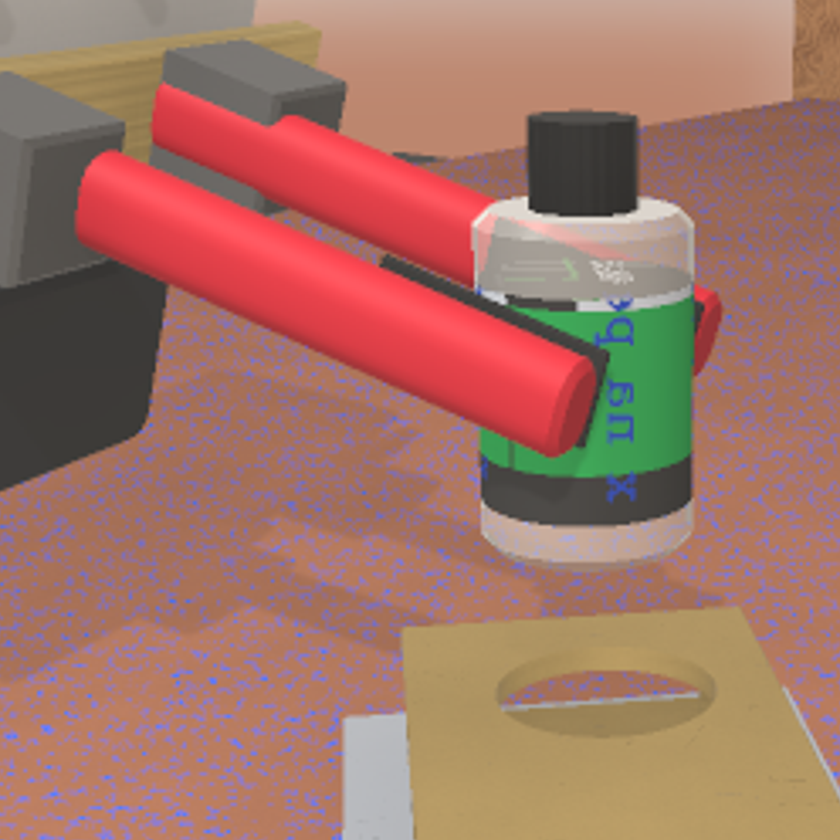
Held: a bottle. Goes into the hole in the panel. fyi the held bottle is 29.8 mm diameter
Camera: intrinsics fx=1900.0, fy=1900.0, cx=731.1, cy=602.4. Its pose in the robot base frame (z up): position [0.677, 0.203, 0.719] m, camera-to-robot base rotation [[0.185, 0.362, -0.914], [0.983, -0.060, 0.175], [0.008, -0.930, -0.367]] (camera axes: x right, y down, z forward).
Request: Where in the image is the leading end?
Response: (587, 541)
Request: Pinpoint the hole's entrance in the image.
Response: (606, 689)
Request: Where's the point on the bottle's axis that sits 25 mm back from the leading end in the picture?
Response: (585, 370)
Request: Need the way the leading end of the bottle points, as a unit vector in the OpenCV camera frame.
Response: [-0.01, 0.94, 0.35]
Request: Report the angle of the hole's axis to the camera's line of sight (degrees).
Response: 65.9
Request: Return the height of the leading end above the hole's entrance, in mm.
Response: 26.5
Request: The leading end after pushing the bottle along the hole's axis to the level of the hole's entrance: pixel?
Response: (591, 710)
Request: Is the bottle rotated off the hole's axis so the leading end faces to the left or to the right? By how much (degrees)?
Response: 0.5° left
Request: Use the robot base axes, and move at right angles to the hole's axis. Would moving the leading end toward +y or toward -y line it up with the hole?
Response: +y
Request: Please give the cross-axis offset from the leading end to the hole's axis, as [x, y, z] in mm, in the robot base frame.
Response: [-6.9, 3.2, 0.0]
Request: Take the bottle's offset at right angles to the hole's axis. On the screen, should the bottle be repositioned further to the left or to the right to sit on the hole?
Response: It should be repositioned further to the right.
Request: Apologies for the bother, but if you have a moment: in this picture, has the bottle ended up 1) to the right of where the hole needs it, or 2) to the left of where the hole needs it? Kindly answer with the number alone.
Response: 2
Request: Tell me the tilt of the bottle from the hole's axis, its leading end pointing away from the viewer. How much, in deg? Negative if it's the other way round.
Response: -0.9
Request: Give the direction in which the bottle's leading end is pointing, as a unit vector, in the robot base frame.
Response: [0.01, -0.01, -1.00]
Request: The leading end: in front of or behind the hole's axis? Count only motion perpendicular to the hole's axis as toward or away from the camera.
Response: In front
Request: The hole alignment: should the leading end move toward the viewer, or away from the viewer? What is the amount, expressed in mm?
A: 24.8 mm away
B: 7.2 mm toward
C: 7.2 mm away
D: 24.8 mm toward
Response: C
